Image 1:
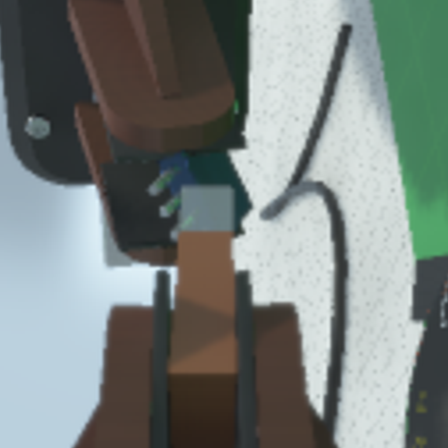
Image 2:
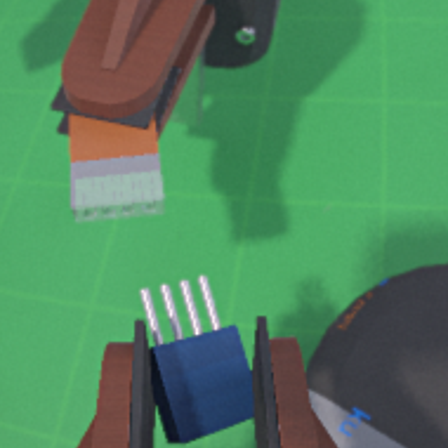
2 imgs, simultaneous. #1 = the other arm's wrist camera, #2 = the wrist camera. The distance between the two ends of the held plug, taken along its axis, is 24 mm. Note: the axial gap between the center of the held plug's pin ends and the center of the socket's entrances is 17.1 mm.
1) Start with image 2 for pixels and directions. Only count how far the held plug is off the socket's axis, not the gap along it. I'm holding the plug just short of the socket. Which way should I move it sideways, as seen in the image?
Left.
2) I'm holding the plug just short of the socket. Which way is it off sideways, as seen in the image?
Right.
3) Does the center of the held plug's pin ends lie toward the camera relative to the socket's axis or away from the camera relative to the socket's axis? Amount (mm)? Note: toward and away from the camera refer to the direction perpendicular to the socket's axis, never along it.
6 mm toward
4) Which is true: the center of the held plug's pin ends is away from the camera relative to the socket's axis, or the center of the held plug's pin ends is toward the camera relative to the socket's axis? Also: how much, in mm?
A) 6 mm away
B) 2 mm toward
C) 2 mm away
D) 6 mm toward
D
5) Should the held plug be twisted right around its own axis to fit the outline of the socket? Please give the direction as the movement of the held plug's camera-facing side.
no
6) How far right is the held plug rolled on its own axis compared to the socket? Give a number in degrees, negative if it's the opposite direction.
28
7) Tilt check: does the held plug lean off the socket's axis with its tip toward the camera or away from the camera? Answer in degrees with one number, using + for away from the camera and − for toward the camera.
-18
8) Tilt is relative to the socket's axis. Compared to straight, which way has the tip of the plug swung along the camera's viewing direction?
Toward the camera
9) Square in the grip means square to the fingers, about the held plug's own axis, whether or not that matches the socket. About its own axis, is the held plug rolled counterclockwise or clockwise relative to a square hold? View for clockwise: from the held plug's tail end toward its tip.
clockwise
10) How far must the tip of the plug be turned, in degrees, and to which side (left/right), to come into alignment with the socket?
9 degrees, right
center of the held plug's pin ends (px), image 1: (169, 224)
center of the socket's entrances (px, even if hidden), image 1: (207, 244)
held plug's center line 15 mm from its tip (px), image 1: (205, 187)
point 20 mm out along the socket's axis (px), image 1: (209, 163)
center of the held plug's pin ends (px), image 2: (174, 283)
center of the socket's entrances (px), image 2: (119, 211)
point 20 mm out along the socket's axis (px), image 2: (127, 318)
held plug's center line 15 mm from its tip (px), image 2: (200, 377)
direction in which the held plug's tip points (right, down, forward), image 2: [-0.28, -0.90, 0.33]
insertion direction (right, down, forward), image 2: [-0.14, -0.76, 0.63]
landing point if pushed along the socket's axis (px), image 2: (162, 190)
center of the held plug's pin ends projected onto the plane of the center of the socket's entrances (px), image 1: (162, 298)
